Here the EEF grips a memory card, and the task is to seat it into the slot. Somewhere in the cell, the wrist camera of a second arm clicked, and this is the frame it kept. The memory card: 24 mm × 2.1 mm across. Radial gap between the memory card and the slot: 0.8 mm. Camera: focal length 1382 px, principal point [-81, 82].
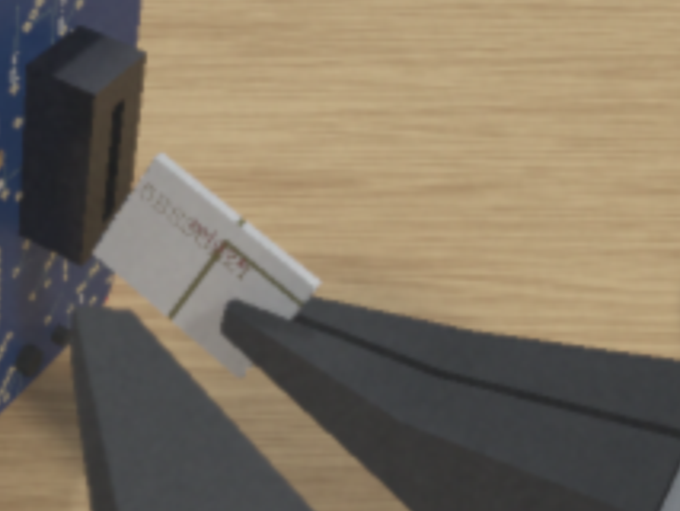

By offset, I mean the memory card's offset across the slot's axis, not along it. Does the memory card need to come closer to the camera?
No.
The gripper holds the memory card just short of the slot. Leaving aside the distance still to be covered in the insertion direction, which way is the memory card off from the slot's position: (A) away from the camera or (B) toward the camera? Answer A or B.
B
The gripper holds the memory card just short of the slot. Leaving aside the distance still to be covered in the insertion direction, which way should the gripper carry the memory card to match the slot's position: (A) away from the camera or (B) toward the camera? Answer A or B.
A
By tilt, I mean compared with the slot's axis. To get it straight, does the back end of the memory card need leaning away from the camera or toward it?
Toward the camera
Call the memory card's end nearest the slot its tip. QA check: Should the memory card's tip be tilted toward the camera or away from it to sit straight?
The tip should be tilted 12° away from the camera.
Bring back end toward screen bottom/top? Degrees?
Toward screen top, 15°
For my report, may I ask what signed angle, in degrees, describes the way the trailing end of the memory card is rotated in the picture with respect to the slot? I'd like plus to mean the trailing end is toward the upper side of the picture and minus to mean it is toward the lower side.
-15°
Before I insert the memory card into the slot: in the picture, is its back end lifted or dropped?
Dropped
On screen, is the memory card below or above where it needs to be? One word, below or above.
below
